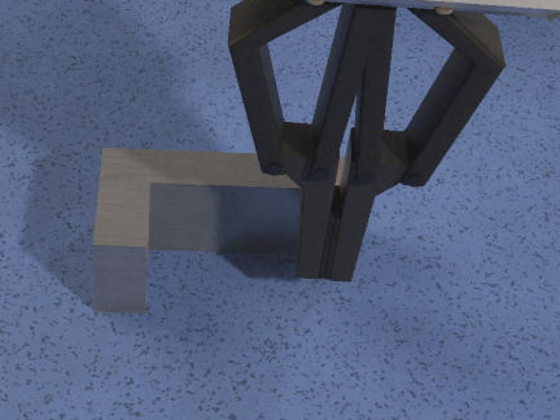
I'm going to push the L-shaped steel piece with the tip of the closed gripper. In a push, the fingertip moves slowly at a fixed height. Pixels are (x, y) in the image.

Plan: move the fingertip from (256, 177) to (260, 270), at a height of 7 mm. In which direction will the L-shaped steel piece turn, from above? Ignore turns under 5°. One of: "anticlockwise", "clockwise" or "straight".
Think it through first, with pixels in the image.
In the image, it goes mostly down.
The center of mass is at (204, 213). Projected to the push's height, it's at (203, 233).
The push's line passes right of the center of mass.
Pushing down, right of the center of mass, turns it clockwise.
Answer: clockwise
